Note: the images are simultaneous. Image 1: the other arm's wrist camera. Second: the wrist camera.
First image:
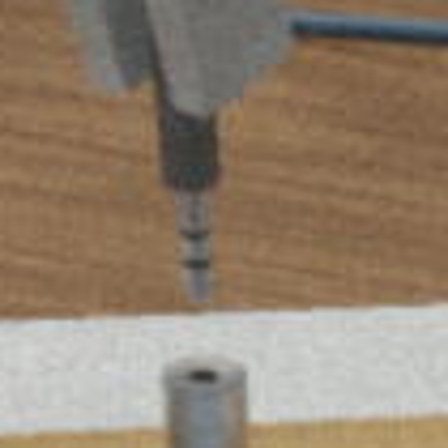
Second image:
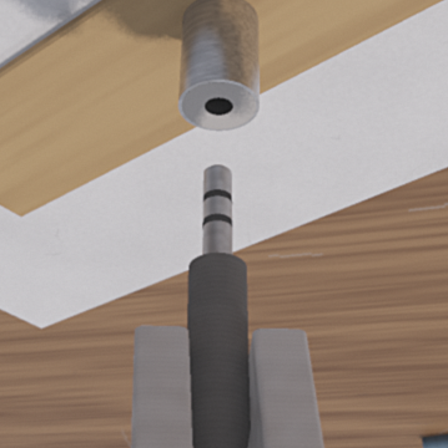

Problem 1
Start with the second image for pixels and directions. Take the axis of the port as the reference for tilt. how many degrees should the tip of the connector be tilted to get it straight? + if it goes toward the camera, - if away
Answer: +2°

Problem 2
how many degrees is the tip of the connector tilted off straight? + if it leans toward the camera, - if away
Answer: -2°
